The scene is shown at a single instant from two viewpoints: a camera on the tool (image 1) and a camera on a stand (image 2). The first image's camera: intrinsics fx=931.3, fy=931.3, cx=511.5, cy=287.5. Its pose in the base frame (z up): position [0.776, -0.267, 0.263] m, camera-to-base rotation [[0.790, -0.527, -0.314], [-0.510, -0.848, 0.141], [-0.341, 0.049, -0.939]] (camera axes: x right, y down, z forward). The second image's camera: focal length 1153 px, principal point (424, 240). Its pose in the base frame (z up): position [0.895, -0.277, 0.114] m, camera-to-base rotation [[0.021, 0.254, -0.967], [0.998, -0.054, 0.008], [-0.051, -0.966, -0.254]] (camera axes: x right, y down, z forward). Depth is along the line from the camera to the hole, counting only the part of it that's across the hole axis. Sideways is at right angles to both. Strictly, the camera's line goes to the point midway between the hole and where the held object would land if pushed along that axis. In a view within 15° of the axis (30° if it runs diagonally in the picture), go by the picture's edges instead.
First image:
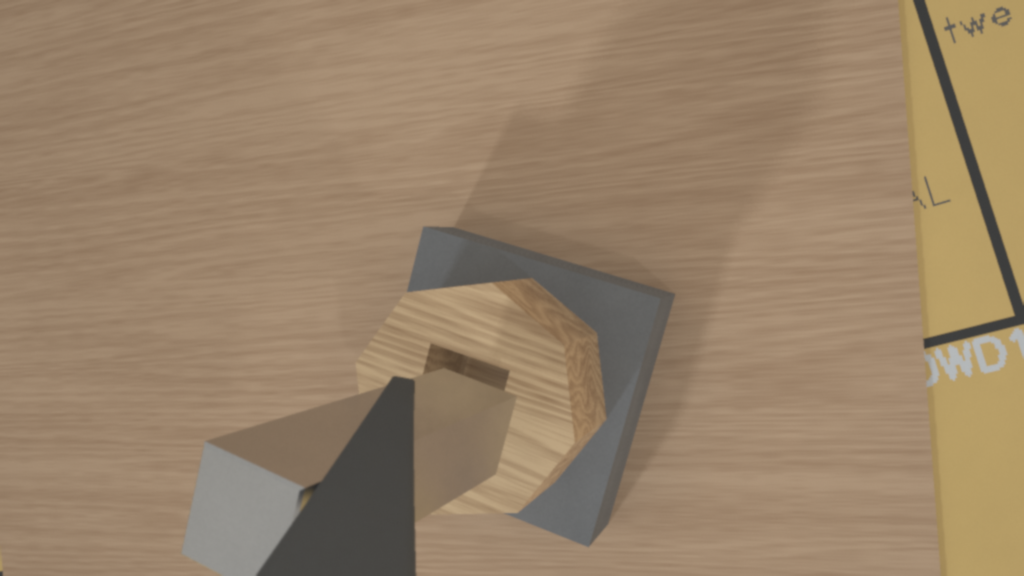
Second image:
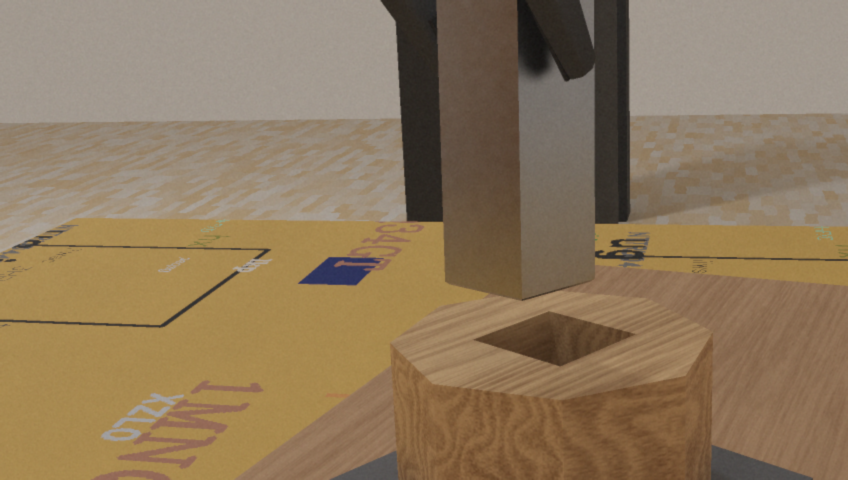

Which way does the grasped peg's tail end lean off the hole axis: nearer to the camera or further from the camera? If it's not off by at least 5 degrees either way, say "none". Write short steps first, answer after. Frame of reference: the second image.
If it were straight, the grasped peg would be seen about 73° from end-on
It's seen about 76° from end-on
Its tail end leans 76 - 73 = 3° further from the camera, so its tip points nearer to the camera
=> none
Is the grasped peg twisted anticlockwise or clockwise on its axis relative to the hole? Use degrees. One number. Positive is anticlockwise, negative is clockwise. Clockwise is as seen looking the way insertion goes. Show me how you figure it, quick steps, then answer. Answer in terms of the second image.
Across its tip, its midline runs from (484, 275) to (557, 291)
Matched to the hole, that would run from (484, 275) to (557, 290)
So it's rolled about 1° clockwise
=> -1
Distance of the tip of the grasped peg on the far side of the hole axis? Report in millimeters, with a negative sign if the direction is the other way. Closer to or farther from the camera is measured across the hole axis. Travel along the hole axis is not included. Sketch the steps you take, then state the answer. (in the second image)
The second image: tip at (519, 282), hole at (554, 336)
The first image: tip at (470, 420), hole at (458, 398)
Let g be the gap along the axis, d the offset away from the second image's camera, and s the offset to the right in the second image
s ≈ -6.7 mm
In the second image it looks 10.8 mm out along the axis: 0.94 g + 0.34 d = 10.8
In the first image it looks -0.8 mm out along the axis: 0.42 g + 0.9 d + 0.05 s = -0.8
Solving: g = 14.0 mm, d = -7.1 mm
=> -7.1
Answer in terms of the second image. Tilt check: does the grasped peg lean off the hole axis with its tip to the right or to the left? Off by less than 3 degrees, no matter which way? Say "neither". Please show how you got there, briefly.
Tip at (519, 282)
50 mm back along its center line: (515, 27)
If it were straight, that would be at (511, 28)
The difference has a component of 3.3 px to the right
At about 5.31 px/mm, that's 3.3 / 5.31 = 0.6 mm
Its tail end leans asin(0.6 / 50) = 1° that way, so its tip points to the left
=> neither
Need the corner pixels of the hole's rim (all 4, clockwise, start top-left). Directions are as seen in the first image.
(430, 343), (509, 370), (487, 454), (409, 425)
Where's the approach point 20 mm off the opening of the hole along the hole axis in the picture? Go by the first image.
(427, 411)
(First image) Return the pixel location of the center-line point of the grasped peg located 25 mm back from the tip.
(423, 441)
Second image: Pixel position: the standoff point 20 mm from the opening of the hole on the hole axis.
(552, 243)
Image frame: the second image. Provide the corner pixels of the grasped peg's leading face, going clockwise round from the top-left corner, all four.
(449, 284), (517, 266), (590, 281), (521, 301)
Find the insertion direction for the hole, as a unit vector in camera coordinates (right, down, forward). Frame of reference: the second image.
[0.05, 0.97, 0.25]
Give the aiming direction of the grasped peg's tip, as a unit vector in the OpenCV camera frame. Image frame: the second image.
[0.03, 0.98, 0.20]
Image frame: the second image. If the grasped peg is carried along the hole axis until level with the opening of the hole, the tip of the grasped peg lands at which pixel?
(521, 349)
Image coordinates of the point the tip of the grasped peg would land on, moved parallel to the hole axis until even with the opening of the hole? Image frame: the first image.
(490, 410)
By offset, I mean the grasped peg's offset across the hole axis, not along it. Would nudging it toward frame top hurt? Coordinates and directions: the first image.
No
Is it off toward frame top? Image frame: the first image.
No
